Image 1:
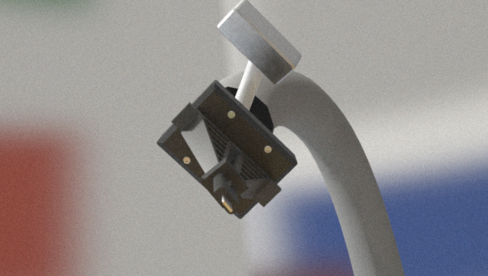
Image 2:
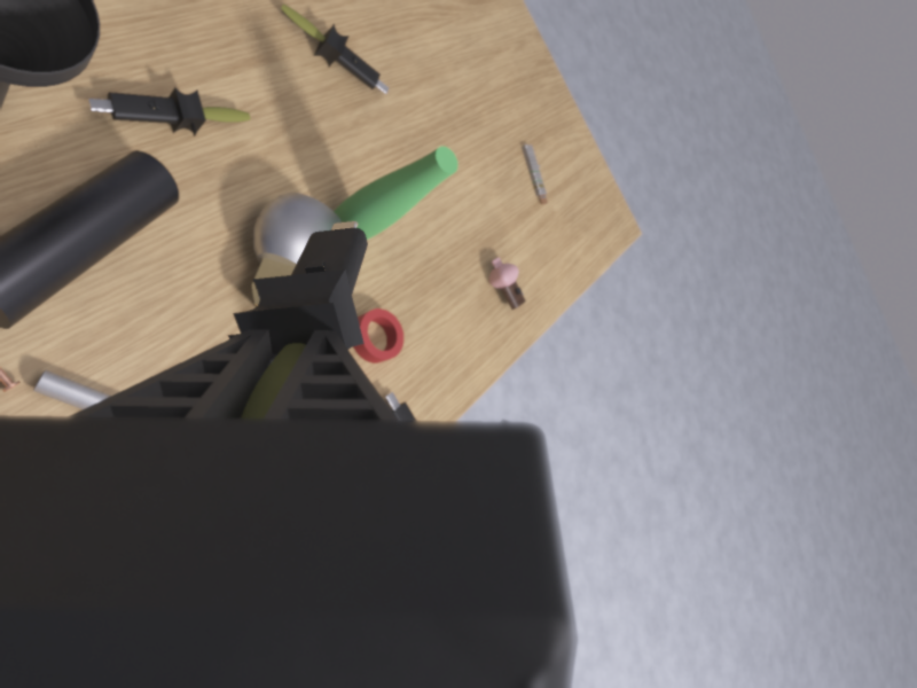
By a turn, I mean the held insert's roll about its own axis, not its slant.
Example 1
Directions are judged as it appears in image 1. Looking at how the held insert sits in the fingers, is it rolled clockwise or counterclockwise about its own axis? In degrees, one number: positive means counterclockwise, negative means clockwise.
-7
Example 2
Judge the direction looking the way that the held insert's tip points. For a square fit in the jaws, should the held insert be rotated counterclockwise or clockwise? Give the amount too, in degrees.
7 degrees clockwise
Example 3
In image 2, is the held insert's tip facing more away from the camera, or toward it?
away
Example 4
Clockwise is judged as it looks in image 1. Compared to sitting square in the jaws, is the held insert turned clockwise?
yes
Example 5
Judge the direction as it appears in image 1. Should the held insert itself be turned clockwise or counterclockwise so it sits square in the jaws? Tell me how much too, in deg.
7 degrees counterclockwise
